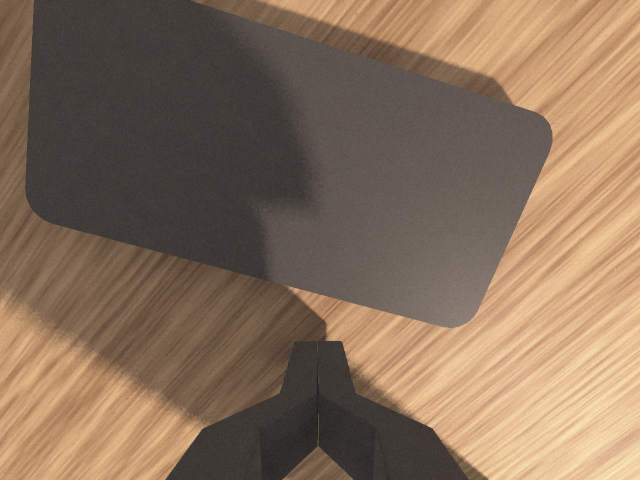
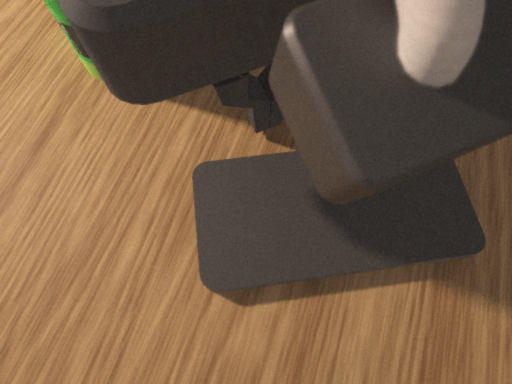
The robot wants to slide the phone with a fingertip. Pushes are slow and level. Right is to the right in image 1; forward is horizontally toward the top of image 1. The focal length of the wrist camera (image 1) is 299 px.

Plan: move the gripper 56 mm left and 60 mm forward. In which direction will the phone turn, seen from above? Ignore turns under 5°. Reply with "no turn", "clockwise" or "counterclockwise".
clockwise

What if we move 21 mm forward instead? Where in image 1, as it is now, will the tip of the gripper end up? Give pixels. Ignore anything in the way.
(318, 311)

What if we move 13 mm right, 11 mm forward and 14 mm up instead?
(358, 363)

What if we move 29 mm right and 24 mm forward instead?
(403, 303)

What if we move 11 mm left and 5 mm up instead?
(287, 373)
